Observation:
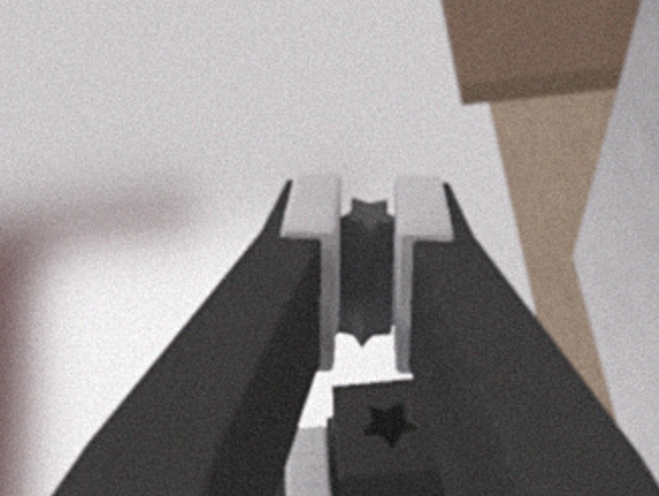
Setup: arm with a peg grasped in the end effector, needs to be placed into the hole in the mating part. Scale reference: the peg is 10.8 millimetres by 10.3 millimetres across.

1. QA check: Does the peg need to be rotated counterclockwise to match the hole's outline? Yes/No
Yes

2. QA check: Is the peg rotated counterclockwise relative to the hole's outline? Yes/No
No

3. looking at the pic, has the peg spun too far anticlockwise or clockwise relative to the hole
clockwise

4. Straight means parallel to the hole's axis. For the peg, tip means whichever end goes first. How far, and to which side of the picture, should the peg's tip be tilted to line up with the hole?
4° to the right

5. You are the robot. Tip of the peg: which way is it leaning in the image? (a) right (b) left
b

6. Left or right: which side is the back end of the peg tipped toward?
Right

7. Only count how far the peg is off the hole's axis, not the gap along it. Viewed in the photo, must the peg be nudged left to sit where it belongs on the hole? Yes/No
No

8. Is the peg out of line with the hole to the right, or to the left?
left

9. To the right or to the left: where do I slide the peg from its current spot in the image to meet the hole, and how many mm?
To the right, 5.0 mm
